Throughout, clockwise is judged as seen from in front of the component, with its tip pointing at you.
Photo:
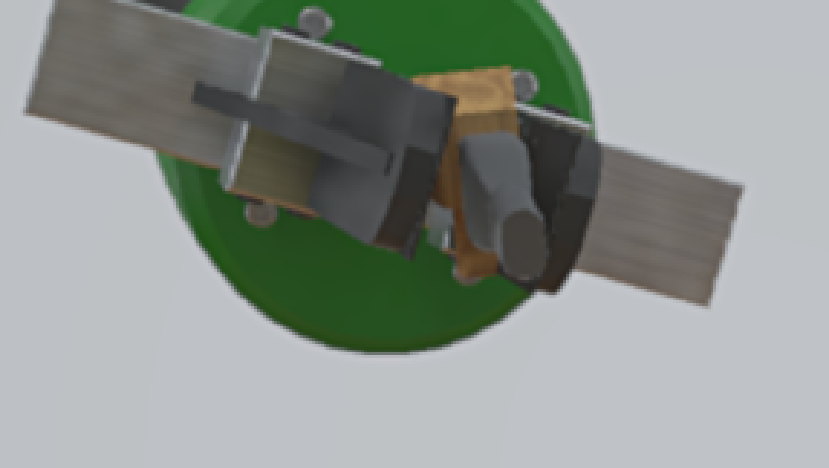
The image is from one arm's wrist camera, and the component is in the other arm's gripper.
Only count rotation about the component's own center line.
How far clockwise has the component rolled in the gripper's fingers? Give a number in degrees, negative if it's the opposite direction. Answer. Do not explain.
-22.7

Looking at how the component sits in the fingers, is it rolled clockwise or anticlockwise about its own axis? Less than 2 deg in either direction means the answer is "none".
Anticlockwise
